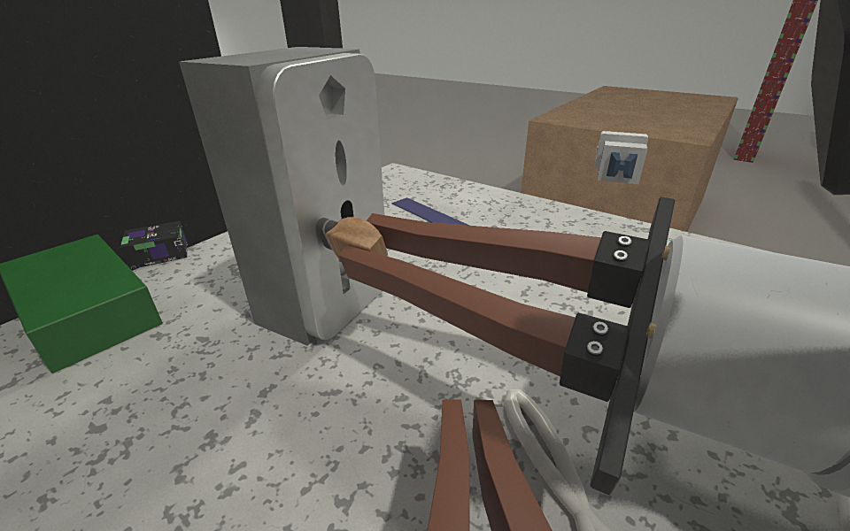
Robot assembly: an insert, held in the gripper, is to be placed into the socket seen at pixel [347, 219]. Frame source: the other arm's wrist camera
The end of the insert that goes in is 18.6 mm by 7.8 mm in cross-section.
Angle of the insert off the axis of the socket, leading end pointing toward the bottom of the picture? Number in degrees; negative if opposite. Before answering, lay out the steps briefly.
Leading end at x=324, y=232
30 mm back along its center line: x=371, y=249
If it were straight, that would be at x=374, y=245
The difference has a component of 4.1 px toward the bottom of the picture
At about 2.12 px/mm, that's 4.1 / 2.12 = 1.9 mm
Its back end leans asin(1.9 / 30) = 4° that way, so its leading end points toward the top of the picture
Answer: -4

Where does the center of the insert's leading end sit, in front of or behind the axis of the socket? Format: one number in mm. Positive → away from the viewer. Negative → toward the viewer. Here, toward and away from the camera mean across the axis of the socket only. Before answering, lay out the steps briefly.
Leading end at x=324, y=232, socket at x=347, y=219
Gap along the axis ≈ 0.8 mm
Pushed straight in, it lands at x=323, y=232
Its miss has a component of 20.5 px toward the viewer
Scale that way ≈ 1.18 px/mm
Offset = 20.5 / 1.18 = 17.4 mm
Answer: -17.4

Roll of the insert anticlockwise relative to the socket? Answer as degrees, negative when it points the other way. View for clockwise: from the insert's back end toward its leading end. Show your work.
Across its leading end, its midline runs from x=320, y=237 to x=329, y=228
Matched to the socket, that would run from x=319, y=235 to x=329, y=229
So it's rolled about 18° anticlockwise
Answer: 18

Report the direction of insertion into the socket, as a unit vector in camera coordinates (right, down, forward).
[-0.88, -0.24, 0.41]

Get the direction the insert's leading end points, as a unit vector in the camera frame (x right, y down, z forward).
[-0.84, -0.30, 0.45]

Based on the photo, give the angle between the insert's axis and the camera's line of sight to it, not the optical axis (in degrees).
49

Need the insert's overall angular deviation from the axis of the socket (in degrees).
5
